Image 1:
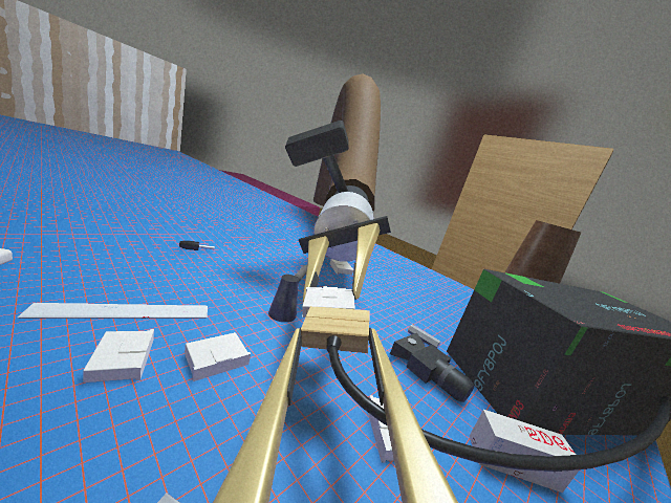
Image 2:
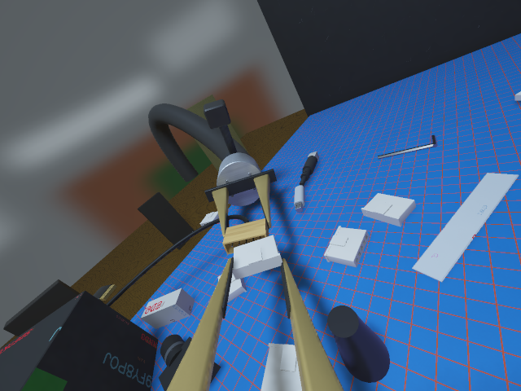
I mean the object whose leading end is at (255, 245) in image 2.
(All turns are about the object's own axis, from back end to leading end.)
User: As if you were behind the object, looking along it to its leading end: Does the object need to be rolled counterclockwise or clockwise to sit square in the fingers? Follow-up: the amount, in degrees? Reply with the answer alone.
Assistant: 18.5 degrees clockwise
